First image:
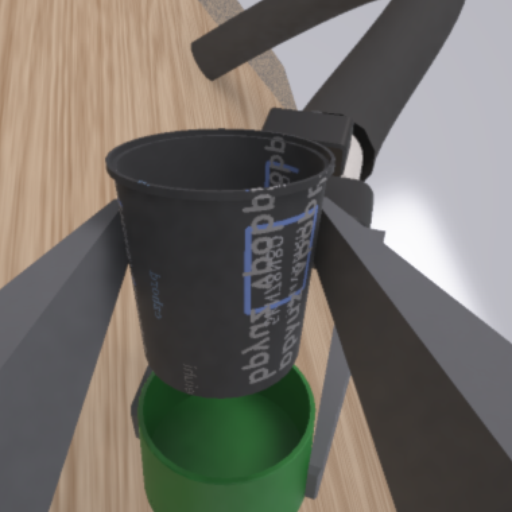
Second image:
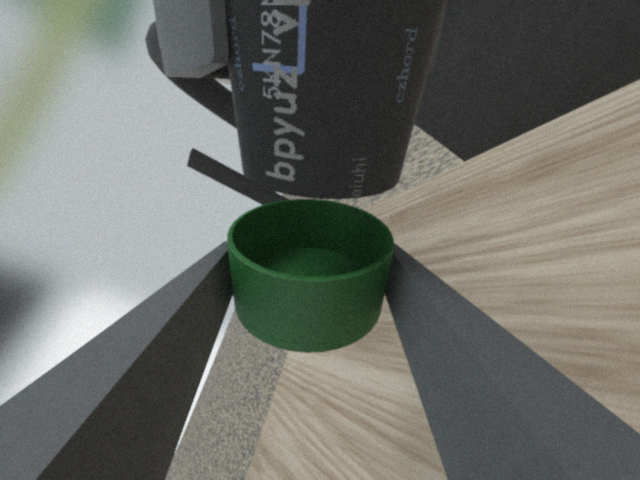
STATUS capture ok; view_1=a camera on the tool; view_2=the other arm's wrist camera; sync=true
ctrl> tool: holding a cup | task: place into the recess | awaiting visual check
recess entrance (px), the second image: x=311, y=230
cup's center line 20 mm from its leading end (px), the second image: x=325, y=101
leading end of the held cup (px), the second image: x=321, y=168
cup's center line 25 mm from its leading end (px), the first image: x=222, y=269
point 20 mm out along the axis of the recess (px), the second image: x=313, y=177
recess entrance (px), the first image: x=227, y=397
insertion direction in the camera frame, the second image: [-0.05, 0.86, 0.50]
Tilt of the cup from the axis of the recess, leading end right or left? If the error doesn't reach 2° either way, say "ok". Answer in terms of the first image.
ok
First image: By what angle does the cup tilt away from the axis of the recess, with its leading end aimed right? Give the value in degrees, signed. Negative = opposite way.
0
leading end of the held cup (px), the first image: x=222, y=336
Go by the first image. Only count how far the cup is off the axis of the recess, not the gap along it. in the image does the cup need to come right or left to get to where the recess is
right
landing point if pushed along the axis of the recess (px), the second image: x=317, y=232
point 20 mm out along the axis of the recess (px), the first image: x=227, y=349
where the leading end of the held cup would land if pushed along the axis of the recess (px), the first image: x=222, y=392
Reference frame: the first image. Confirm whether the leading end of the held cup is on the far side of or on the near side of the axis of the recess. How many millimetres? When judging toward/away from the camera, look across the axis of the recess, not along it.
2.2 mm to the far side
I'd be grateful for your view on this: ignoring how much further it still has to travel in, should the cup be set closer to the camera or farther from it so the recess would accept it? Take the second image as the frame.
farther
